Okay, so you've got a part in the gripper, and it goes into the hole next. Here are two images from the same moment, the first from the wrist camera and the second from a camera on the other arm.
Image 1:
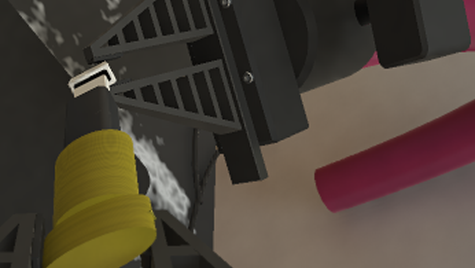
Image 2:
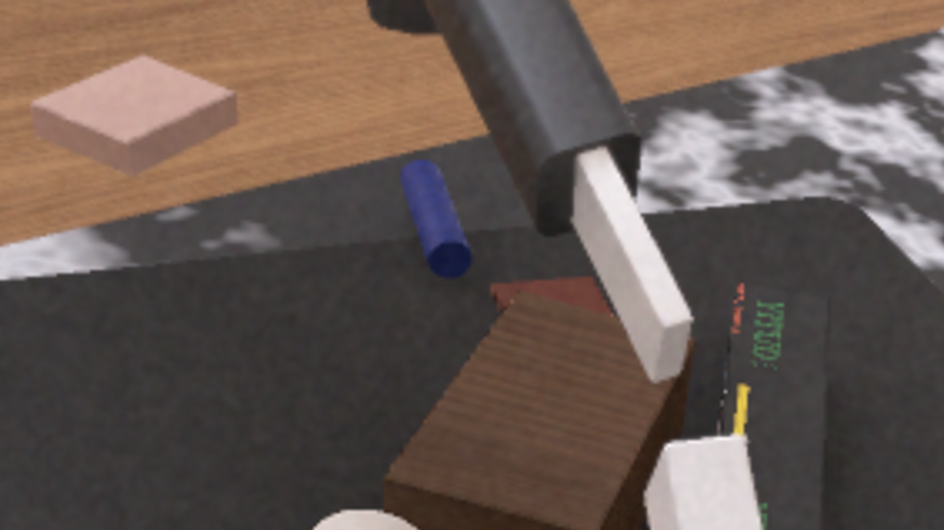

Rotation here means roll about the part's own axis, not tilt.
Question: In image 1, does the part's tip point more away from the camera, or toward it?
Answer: Away
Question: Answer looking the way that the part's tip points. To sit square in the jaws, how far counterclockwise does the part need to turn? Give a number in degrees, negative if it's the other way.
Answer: -27
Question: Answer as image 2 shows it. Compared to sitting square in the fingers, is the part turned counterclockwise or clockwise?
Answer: Clockwise
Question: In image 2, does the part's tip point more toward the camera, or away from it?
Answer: Toward
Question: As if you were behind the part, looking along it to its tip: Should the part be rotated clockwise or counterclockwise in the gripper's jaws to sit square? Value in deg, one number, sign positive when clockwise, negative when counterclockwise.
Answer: 27
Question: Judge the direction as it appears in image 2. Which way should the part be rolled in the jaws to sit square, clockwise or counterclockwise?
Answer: Counterclockwise
